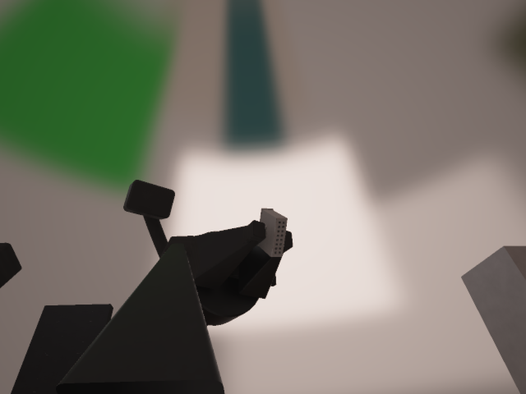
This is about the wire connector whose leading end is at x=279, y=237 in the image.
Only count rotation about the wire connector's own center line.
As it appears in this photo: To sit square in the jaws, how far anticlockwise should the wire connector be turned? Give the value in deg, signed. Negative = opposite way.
-16.1
